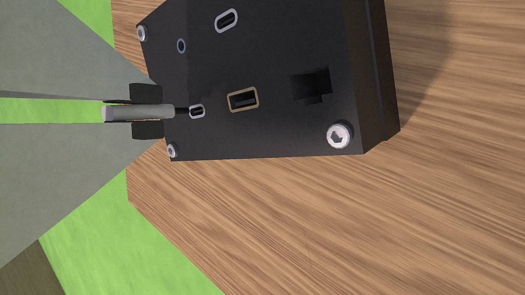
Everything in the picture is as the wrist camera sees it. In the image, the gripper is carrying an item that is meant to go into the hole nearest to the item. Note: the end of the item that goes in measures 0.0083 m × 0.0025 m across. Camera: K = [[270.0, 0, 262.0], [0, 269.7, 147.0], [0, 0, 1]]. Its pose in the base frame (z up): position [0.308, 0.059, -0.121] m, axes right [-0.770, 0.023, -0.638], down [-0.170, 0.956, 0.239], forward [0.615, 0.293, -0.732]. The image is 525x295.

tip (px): (184, 110)
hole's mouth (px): (196, 111)
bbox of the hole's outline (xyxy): [190, 106, 203, 116]
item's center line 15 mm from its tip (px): (147, 111)
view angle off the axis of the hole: 54°
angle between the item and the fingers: 8°
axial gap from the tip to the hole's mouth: 0.43 cm
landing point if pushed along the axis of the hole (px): (193, 109)
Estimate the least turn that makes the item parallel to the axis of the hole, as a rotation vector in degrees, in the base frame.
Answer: [-6, -2, 0]
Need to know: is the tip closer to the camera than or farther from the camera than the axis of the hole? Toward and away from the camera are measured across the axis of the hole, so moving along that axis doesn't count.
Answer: farther
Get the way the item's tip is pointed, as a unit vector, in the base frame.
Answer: [-0.04, 0.11, -0.99]
